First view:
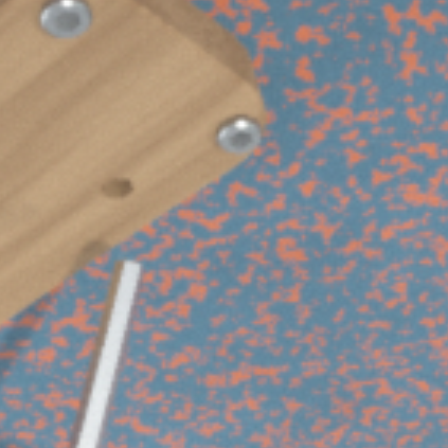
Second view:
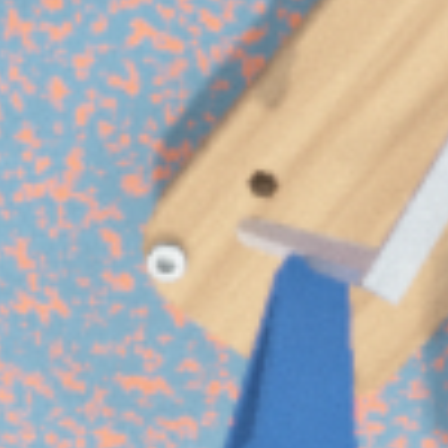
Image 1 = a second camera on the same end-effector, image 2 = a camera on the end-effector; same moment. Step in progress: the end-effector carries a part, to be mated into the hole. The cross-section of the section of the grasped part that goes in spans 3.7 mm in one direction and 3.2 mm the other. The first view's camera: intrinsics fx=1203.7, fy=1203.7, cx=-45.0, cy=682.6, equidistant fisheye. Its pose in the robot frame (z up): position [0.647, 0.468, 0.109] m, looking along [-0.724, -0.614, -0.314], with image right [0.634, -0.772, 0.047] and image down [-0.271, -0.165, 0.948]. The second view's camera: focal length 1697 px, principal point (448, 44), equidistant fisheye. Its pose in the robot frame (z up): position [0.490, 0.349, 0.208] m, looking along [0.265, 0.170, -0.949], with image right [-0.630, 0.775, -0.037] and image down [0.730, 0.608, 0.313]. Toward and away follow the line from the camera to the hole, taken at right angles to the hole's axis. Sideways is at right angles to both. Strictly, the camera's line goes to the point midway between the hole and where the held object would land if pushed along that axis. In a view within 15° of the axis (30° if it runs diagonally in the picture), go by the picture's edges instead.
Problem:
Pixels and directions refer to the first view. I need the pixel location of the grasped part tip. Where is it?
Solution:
(131, 264)
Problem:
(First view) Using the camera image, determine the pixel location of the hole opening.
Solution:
(117, 188)
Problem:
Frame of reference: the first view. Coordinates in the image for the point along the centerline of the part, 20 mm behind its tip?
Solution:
(90, 424)
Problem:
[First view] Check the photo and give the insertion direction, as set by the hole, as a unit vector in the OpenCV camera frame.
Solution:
[-0.05, -0.95, 0.31]
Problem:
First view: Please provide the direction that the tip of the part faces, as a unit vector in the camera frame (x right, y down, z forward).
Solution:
[0.25, -0.97, -0.06]
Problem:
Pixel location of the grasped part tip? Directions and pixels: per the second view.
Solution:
(248, 229)
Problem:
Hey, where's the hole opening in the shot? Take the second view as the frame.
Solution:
(263, 184)
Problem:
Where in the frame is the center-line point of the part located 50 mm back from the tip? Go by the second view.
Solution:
(326, 254)
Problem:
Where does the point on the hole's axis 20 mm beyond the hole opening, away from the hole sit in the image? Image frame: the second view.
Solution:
(240, 250)
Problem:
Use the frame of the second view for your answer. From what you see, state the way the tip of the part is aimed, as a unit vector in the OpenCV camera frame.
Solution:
[-0.26, 0.06, 0.96]
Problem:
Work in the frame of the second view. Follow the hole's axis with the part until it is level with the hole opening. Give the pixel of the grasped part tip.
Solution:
(263, 189)
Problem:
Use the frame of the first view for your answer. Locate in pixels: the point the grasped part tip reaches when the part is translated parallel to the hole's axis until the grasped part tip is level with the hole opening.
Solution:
(118, 185)
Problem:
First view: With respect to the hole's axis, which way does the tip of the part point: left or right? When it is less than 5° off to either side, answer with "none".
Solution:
Right
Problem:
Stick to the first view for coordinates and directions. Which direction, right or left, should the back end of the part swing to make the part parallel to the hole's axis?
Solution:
Right
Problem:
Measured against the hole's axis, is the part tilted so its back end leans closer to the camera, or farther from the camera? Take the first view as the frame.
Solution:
Farther
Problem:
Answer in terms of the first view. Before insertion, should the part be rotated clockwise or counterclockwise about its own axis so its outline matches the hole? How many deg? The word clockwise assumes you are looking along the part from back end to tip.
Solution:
Can't tell exactly from this view: probably between 38° clockwise and 0°. A closer look or another angle would help.
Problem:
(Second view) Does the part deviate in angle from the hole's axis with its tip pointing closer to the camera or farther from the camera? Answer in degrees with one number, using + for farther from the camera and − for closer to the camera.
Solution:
26
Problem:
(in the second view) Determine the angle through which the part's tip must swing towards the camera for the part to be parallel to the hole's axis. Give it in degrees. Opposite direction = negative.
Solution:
26
